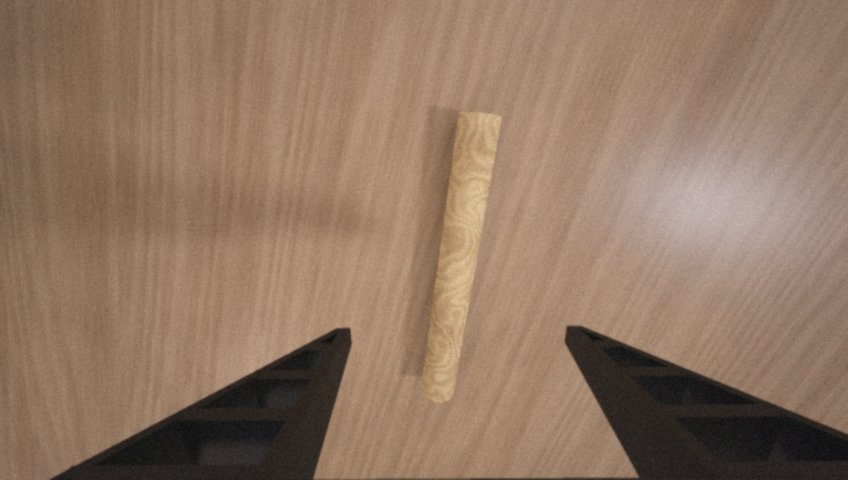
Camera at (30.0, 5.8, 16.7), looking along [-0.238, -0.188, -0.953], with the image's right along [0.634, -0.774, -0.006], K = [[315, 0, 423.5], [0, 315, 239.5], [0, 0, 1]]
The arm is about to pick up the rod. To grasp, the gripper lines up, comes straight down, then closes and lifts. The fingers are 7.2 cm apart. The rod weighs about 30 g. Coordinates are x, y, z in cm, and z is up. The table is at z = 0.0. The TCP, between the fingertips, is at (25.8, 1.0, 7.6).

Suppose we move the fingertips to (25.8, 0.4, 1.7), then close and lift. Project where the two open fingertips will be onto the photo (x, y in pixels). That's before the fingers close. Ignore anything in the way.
(386, 276) and (525, 275)

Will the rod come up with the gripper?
No.

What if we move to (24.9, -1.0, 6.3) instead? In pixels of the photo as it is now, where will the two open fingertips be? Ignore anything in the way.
(387, 360) and (569, 358)

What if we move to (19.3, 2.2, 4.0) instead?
(271, 368) and (418, 367)

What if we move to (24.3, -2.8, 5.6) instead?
(414, 379) and (580, 377)

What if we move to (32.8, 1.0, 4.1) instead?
(473, 165) and (658, 162)

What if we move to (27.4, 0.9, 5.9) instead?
(388, 284) and (580, 281)

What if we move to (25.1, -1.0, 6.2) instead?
(389, 354) and (571, 352)

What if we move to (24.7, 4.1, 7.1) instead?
(261, 299) and (472, 297)

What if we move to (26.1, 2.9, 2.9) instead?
(344, 249) and (499, 247)
